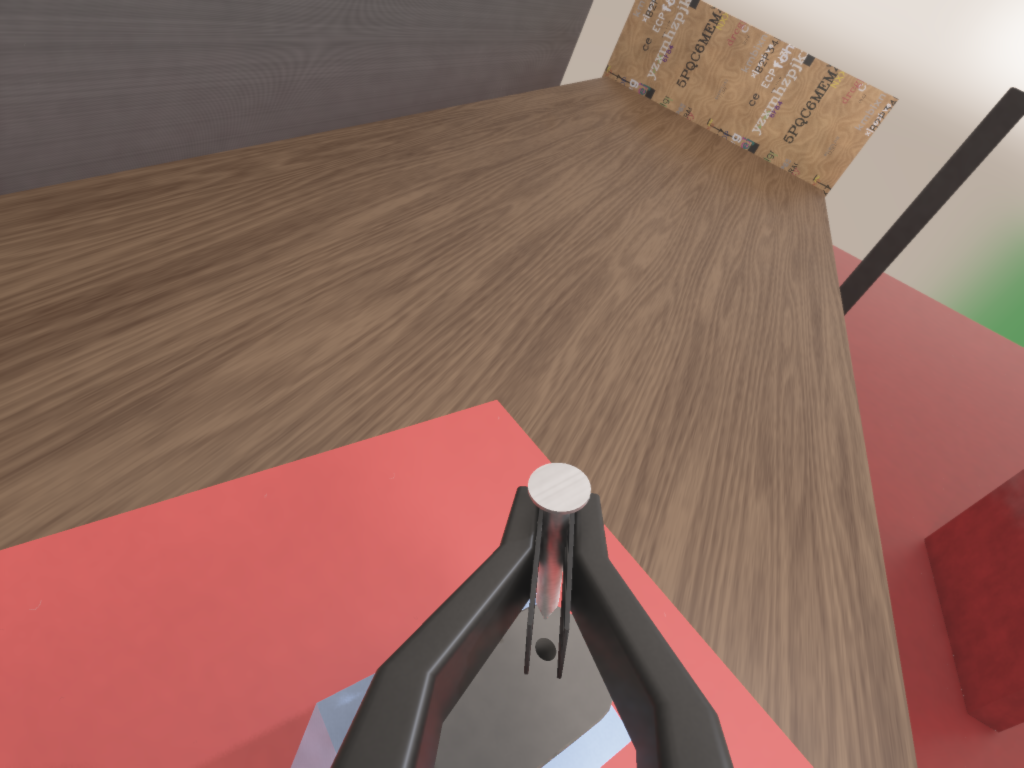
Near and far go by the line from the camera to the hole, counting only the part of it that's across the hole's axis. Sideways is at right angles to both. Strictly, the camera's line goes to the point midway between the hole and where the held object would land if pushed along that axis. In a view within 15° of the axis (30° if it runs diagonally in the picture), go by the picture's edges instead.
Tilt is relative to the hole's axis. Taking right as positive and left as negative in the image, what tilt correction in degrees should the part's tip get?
-15°
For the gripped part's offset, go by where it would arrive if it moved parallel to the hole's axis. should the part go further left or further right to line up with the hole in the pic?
further right
